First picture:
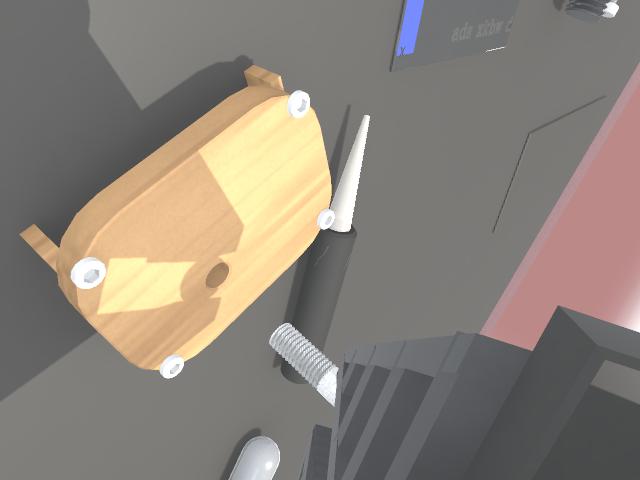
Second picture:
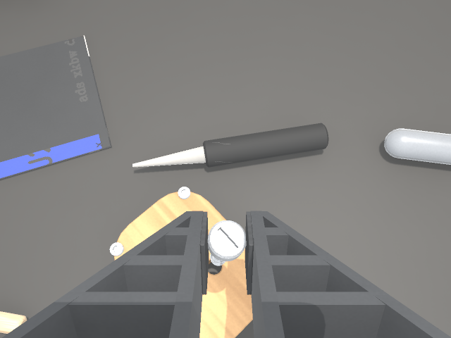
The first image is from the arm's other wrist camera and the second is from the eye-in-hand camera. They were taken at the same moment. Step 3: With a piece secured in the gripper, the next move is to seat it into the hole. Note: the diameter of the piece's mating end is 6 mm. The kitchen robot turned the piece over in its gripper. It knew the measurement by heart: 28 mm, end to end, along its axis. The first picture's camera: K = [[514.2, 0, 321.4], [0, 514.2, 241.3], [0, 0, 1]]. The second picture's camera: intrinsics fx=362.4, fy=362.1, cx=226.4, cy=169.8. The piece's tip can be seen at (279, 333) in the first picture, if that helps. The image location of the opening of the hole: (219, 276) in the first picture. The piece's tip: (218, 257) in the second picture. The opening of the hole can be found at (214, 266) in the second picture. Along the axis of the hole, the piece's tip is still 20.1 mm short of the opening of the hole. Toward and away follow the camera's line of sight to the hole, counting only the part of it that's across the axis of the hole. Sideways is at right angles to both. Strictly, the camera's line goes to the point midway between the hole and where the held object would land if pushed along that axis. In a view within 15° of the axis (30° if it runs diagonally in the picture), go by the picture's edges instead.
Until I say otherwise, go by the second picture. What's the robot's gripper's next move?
Swing the piece's back end 7° left, pivoting on its tip. Move the piece 2 mm left. Then push it straight in.
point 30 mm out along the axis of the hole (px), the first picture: (318, 352)
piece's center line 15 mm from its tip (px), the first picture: (332, 383)
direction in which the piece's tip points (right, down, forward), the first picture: [-0.71, -0.55, 0.44]
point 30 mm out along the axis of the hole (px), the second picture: (211, 253)
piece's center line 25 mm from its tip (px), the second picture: (226, 241)
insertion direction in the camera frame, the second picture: [0.00, 0.39, 0.92]
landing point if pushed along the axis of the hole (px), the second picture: (219, 266)
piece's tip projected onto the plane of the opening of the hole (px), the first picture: (217, 284)
